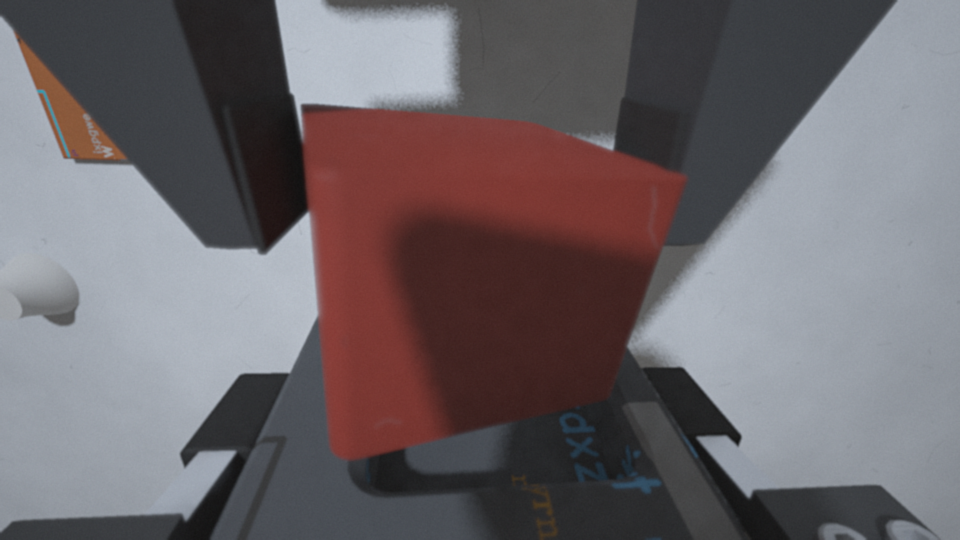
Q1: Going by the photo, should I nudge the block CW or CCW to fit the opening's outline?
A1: Nudge it 17° CW.
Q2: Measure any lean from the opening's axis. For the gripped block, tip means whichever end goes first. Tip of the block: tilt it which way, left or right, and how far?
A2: 4° to the right
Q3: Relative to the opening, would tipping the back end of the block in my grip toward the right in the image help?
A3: No
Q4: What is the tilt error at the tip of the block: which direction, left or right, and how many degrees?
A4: Left, 4°
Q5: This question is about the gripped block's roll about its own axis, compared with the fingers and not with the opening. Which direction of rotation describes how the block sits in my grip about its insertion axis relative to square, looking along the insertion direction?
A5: Counterclockwise
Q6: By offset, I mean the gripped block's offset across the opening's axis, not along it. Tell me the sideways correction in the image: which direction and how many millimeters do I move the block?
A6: Right, 7.3 mm
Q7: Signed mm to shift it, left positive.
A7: -7.3 mm
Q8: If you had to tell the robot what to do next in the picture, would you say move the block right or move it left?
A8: I'd say move it right.
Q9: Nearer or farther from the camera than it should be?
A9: nearer
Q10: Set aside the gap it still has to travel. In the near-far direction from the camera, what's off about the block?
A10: It's too near the camera.
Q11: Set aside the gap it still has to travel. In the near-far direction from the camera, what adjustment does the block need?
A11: Move it farther from the camera.
